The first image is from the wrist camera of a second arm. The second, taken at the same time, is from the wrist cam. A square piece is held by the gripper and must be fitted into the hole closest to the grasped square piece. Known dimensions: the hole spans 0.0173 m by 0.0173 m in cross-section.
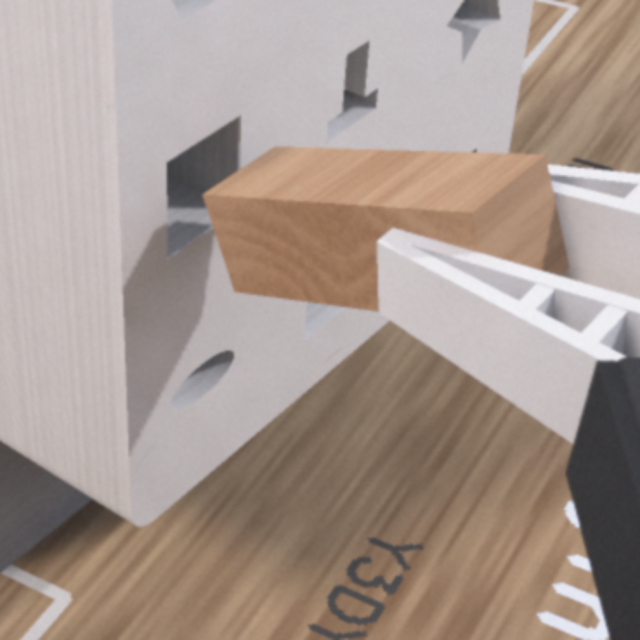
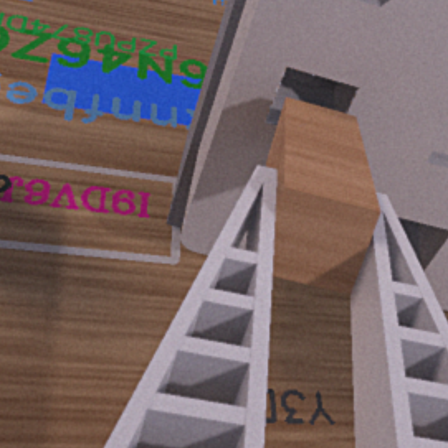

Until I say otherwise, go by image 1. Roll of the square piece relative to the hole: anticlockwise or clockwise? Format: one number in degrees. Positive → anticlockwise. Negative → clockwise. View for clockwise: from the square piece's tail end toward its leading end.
+2.0

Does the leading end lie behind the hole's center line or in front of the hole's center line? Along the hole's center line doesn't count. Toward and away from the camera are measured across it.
Behind

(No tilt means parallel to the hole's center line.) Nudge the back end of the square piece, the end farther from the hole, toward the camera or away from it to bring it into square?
Away from it

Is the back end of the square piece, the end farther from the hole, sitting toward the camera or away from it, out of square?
Toward the camera

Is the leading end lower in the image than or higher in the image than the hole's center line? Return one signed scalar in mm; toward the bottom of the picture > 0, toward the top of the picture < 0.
+1.2

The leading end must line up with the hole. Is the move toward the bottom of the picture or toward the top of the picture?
Up
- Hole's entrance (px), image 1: (204, 187)
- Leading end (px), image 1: (254, 219)
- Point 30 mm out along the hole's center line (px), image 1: (363, 260)
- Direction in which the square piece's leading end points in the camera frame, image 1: [-0.66, -0.14, 0.74]
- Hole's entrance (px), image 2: (310, 105)
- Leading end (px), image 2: (310, 139)
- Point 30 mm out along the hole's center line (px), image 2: (305, 197)
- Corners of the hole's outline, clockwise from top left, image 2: (286, 67), (358, 88), (332, 139), (265, 121)
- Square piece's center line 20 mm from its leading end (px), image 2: (313, 174)
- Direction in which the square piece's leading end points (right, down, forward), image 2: [-0.03, -0.36, 0.93]
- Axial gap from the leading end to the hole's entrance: 9.1 mm
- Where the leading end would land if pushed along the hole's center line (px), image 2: (312, 114)
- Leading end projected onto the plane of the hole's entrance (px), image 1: (209, 198)

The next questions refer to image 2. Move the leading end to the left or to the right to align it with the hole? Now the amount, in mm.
0.4 mm left
